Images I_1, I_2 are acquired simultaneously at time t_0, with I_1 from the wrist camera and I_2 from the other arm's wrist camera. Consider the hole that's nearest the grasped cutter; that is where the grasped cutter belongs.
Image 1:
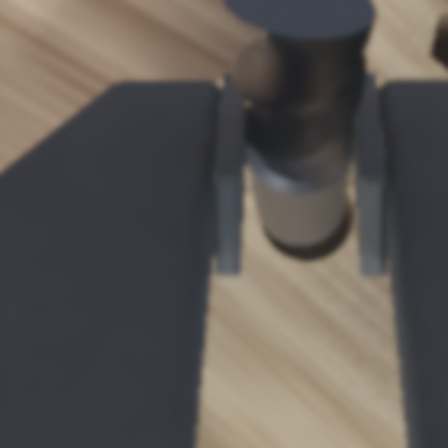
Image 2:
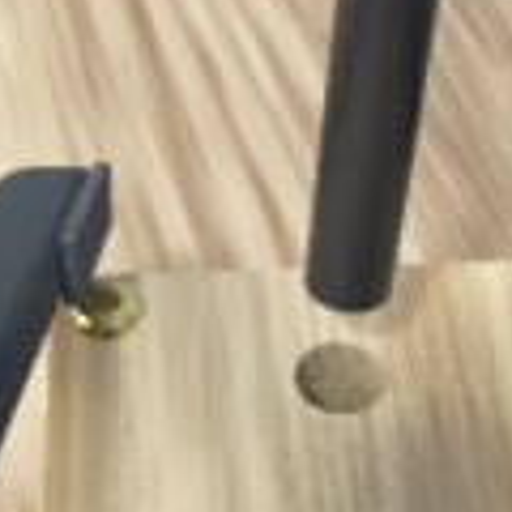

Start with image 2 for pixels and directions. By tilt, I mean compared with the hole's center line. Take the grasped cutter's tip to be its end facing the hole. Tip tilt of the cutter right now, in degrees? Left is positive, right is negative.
+2°
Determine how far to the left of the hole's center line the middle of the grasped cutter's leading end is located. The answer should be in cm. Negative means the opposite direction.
0.02
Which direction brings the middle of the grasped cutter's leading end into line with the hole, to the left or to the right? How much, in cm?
0.02 cm right
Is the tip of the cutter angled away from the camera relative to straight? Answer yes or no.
no
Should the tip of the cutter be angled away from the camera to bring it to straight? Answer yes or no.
yes
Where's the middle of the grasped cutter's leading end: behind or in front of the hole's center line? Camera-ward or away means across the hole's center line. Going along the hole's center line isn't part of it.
behind
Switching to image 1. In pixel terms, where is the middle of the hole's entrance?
(307, 215)
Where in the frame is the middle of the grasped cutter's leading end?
(300, 201)
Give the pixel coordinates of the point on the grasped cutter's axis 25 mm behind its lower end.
(299, 159)
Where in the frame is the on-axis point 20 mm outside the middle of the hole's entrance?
(308, 200)
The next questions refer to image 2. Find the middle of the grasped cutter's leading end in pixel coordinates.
(347, 288)
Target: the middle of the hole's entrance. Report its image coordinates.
(341, 377)
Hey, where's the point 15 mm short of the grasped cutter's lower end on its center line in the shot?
(366, 150)
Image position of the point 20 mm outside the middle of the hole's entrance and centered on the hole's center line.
(356, 214)
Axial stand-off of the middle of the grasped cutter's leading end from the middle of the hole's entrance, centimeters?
1.05 cm
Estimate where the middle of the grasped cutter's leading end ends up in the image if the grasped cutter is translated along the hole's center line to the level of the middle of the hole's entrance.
(340, 370)
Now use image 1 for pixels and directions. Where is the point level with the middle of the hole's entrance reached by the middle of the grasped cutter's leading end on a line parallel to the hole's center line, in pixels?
(300, 208)
